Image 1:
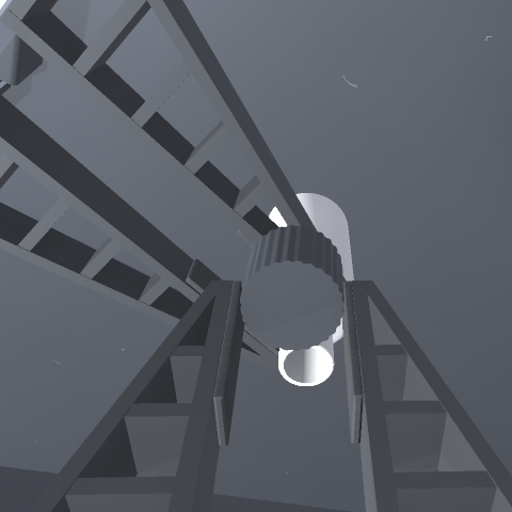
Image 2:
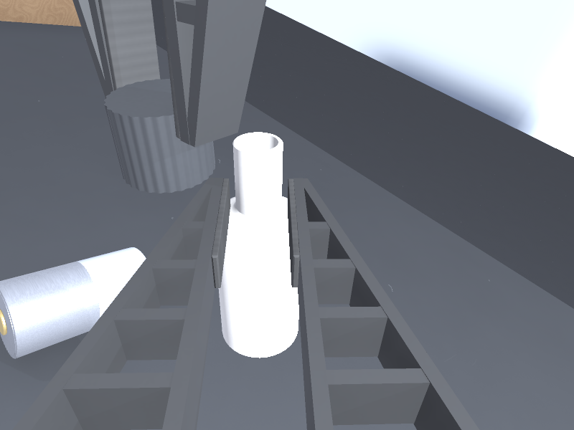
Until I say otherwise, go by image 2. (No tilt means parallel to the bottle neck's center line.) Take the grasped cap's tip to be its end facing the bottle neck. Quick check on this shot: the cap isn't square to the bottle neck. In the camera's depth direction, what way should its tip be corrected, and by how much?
Toward the camera, 3°

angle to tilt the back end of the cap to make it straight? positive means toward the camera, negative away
-3°

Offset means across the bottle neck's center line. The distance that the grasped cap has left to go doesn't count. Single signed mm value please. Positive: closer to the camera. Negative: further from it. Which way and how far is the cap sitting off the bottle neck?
17.3

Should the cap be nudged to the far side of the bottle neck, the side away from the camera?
Yes

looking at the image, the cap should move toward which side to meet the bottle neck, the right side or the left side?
the right side

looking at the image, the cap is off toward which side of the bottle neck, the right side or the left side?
the left side
